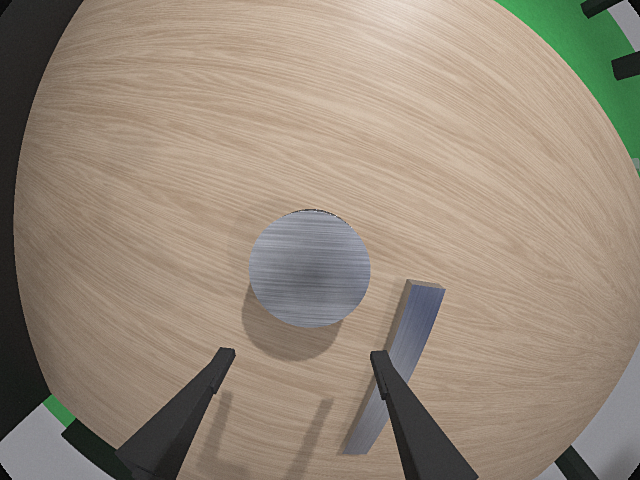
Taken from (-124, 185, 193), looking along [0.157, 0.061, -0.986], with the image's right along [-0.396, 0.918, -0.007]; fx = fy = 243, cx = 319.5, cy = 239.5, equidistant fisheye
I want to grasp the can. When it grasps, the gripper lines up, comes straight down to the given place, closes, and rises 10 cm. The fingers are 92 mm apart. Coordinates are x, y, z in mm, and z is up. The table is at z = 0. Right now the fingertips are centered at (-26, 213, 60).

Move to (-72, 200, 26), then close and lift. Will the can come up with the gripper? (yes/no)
yes

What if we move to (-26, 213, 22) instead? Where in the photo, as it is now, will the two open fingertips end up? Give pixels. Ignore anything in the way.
(249, 326) and (361, 327)

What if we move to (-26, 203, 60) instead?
(222, 346) and (356, 350)

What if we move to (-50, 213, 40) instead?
(252, 313) and (380, 312)

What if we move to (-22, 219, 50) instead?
(245, 351) and (372, 352)

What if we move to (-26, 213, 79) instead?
(226, 369) and (375, 372)

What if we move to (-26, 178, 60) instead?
(191, 330) and (322, 339)

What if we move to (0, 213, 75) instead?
(221, 387) and (355, 394)
